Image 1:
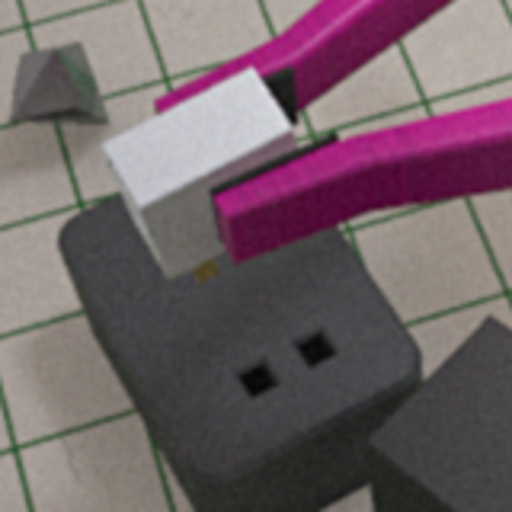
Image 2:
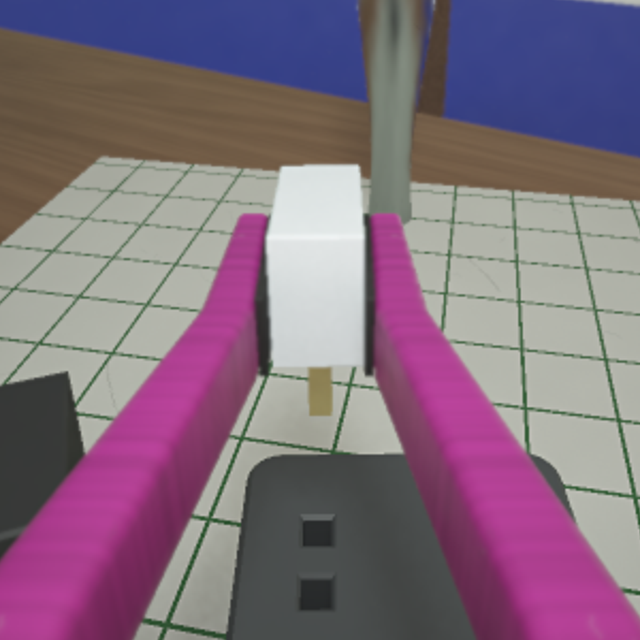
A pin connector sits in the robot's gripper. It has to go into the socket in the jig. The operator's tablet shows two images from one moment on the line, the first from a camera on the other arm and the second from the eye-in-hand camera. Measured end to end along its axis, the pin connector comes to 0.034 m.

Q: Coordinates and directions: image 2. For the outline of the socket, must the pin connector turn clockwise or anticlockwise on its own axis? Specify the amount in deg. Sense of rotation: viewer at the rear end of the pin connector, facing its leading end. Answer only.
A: 0.6 deg anticlockwise
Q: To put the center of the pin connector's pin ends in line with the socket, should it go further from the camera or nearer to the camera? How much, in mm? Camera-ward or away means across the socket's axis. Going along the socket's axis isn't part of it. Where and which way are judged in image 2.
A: 4 mm nearer
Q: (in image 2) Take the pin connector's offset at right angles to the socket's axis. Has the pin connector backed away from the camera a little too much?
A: Yes
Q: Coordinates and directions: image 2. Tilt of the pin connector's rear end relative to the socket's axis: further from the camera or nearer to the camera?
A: Further
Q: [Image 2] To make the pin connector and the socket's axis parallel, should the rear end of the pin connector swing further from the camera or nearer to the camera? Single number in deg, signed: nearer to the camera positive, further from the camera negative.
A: +3.5
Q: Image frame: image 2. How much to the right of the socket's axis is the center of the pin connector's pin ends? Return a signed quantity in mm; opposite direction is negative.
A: +2
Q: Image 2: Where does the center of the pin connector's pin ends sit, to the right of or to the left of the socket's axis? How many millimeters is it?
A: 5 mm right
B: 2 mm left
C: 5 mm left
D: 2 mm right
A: D
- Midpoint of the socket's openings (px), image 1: (286, 363)
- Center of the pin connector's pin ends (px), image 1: (237, 253)
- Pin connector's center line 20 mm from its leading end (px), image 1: (214, 187)
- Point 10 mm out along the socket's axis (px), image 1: (280, 336)
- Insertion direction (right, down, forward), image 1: [0.02, 0.48, 0.88]
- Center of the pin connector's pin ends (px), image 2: (321, 382)
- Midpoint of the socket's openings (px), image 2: (316, 559)
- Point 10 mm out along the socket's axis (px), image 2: (315, 521)
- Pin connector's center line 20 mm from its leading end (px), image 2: (319, 278)
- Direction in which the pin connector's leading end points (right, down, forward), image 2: [0.01, 0.93, 0.36]
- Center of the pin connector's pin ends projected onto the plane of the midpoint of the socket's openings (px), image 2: (324, 541)
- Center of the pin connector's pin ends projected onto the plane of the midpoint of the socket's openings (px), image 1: (264, 366)
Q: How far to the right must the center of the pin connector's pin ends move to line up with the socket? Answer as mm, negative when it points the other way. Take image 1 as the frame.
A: +4
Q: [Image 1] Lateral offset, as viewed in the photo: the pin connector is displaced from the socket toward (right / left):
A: Left
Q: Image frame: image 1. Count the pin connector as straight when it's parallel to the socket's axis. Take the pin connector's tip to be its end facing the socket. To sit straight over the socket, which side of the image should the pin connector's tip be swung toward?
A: Left
